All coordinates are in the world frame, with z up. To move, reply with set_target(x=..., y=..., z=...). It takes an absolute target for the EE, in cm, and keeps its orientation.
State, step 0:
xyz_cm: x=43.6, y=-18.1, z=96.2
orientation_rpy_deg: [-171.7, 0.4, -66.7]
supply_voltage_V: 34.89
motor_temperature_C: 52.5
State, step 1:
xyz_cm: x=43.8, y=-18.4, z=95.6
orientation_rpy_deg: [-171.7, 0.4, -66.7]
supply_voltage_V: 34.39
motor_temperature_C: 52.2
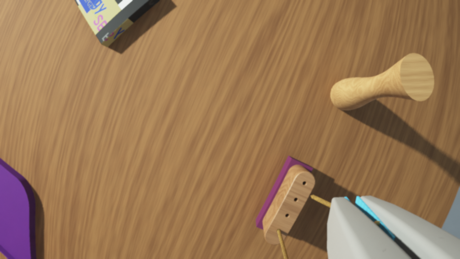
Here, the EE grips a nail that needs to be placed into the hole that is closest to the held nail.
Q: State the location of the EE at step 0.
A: x=43.6, y=-18.1, z=96.2
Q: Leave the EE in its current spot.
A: set_target(x=43.8, y=-18.4, z=95.6)
